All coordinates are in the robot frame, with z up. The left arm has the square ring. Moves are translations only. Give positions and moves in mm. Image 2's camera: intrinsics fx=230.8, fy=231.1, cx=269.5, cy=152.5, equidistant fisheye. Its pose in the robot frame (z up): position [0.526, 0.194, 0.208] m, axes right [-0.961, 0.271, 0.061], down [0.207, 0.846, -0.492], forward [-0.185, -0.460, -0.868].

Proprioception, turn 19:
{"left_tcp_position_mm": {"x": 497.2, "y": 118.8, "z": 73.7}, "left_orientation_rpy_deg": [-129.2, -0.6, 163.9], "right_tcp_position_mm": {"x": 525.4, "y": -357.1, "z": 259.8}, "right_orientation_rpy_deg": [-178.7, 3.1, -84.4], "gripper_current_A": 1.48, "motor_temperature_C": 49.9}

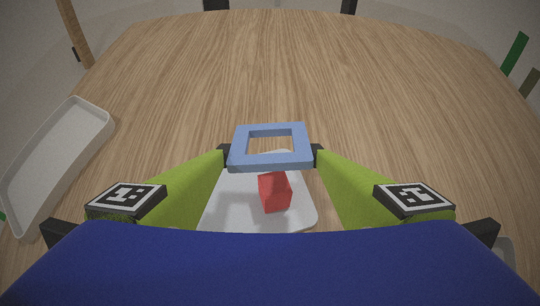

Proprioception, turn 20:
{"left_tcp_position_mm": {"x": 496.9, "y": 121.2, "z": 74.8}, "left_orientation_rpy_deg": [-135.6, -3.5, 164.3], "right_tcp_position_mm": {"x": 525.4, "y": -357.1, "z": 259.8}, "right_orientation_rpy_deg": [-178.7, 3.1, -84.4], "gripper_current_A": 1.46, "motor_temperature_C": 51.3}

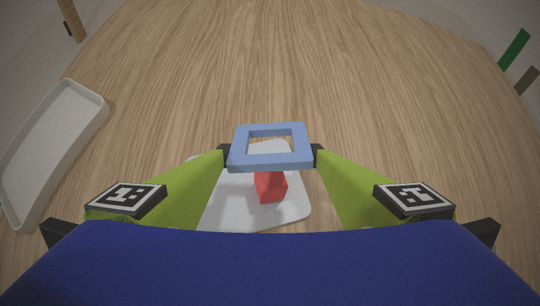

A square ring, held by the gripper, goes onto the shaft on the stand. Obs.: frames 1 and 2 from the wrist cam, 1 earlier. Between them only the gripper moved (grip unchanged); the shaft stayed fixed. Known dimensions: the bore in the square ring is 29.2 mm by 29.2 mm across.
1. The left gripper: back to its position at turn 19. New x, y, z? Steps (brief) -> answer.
Now at {"x": 496.9, "y": 121.2, "z": 74.8}
Move by {"x": 0.3, "y": -2.4, "z": -1.1}
x: 496.9 + 0.3 = 497.2
y: 121.2 - 2.4 = 118.8
z: 74.8 - 1.1 = 73.7
So: {"x": 497.2, "y": 118.8, "z": 73.7}
